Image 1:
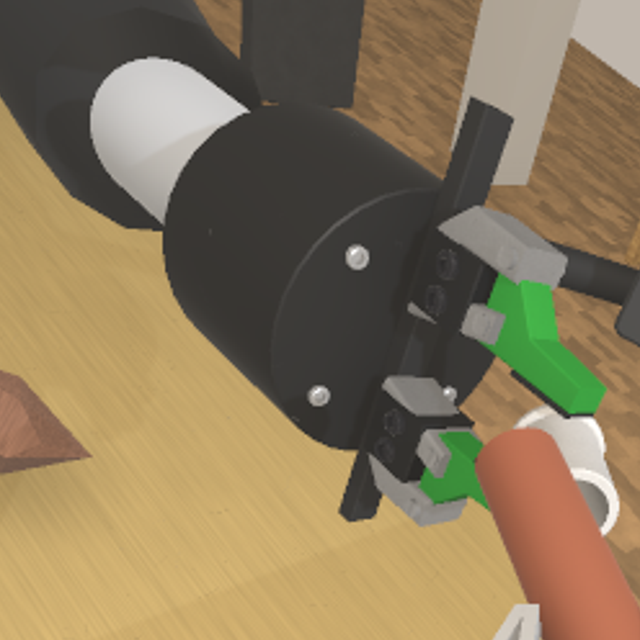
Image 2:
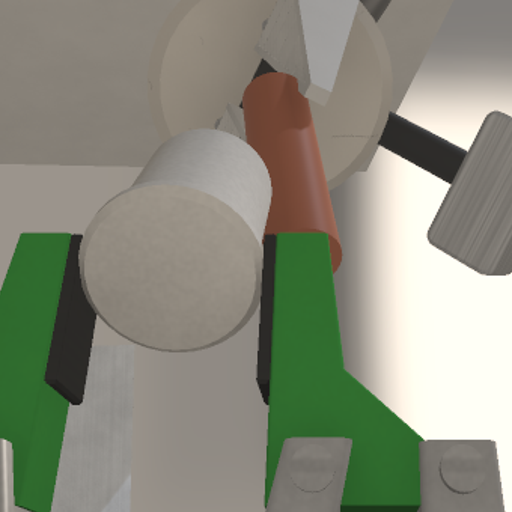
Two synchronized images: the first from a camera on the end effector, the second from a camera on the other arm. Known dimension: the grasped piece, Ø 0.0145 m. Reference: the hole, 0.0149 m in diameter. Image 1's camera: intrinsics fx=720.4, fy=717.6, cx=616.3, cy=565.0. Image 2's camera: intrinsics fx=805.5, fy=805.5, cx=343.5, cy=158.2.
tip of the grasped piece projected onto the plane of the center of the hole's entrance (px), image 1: [511, 426]

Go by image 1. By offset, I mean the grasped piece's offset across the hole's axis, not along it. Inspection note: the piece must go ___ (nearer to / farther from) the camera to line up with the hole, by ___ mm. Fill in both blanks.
Farther from, 20.9 mm

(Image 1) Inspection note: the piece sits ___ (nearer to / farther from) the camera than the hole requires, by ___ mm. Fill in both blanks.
Nearer to, 20.9 mm

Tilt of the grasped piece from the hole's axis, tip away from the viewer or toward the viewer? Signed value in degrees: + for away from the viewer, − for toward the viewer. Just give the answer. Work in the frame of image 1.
-18

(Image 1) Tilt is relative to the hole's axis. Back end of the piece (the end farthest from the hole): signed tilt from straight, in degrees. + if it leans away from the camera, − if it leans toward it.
18°
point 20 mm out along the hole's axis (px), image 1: [588, 572]
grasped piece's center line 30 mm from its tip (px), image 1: [580, 600]

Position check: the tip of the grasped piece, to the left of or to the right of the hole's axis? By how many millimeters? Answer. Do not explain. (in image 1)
left, 7.9 mm

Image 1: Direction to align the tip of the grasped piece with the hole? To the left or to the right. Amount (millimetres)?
right, 7.9 mm
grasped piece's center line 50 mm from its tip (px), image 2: [275, 101]

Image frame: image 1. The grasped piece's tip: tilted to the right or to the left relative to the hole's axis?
left
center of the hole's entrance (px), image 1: [572, 511]
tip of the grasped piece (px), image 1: [517, 460]
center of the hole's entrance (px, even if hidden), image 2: [208, 188]
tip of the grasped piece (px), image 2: [301, 259]
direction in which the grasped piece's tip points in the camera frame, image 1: [-0.38, -0.76, 0.53]
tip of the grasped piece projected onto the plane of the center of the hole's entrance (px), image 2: [297, 295]

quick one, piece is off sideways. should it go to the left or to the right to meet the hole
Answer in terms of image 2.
to the left

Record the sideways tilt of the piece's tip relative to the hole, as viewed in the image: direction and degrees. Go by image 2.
Right, 13°

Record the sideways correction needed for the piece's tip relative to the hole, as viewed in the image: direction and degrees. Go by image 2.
Left, 13°

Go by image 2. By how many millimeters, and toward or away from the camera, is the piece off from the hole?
14.2 mm away from the camera.

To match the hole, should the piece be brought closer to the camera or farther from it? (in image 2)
Closer
